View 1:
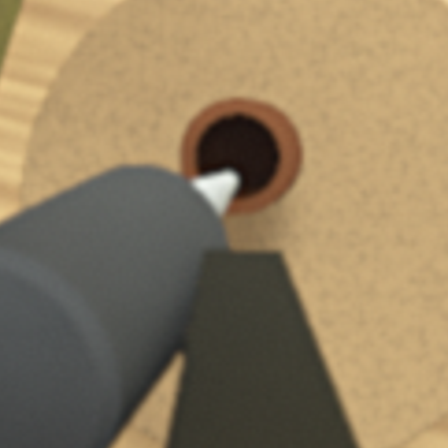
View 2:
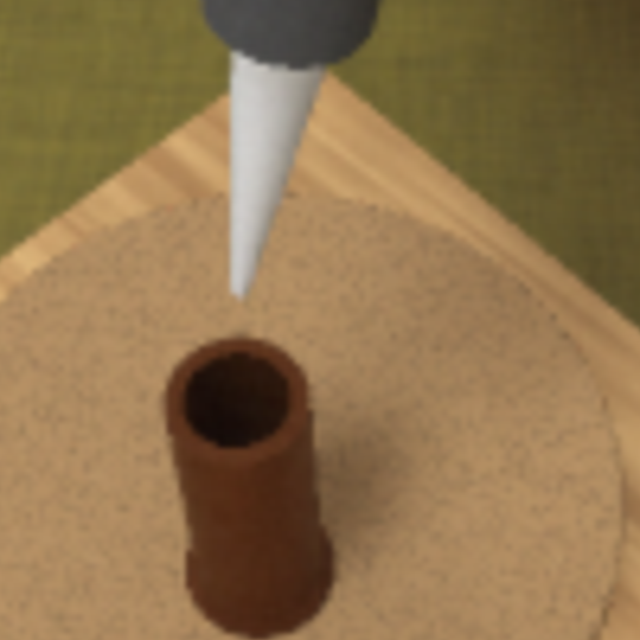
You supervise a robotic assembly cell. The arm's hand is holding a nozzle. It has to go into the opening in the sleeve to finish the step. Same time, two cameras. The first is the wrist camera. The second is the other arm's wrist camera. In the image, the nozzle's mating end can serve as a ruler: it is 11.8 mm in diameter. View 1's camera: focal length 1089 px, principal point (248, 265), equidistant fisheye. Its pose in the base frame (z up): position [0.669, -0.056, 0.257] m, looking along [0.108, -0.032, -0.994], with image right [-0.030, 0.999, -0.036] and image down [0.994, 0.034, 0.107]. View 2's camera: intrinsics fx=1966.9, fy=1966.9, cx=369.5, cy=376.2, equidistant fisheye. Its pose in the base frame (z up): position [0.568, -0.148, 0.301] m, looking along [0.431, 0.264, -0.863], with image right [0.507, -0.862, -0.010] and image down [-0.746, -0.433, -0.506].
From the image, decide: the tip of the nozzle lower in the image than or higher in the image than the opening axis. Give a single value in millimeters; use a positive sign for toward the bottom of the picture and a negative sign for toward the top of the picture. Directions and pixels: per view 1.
3.6
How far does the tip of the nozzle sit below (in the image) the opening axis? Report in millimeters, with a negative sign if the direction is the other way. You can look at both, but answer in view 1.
3.6
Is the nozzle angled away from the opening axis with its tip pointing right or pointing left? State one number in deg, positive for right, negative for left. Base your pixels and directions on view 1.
6.9
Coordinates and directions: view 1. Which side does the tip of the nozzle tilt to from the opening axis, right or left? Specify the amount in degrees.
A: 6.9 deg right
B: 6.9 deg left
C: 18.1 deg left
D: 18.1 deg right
A
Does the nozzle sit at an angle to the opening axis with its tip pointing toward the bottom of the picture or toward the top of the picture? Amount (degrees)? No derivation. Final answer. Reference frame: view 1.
up, 6.3 deg
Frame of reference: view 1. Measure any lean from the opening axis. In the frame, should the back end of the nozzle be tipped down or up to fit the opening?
up
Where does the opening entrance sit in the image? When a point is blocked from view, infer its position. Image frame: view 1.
(237, 156)
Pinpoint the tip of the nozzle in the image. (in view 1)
(228, 181)
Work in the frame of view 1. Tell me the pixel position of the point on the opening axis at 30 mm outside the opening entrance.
(227, 158)
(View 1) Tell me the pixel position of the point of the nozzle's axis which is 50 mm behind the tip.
(147, 248)
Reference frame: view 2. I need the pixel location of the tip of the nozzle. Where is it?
(240, 289)
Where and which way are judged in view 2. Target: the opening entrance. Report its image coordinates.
(236, 400)
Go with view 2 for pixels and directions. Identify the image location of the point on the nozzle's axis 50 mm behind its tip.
(286, 20)
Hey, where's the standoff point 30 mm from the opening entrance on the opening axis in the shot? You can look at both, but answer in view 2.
(220, 278)
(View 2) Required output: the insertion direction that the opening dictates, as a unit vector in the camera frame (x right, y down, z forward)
[0.01, 0.51, 0.86]
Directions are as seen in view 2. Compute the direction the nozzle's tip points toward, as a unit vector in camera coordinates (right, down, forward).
[-0.15, 0.53, 0.83]
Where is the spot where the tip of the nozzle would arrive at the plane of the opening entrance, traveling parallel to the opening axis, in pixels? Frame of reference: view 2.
(251, 380)
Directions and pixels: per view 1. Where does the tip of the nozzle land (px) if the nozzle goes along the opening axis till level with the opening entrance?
(235, 177)
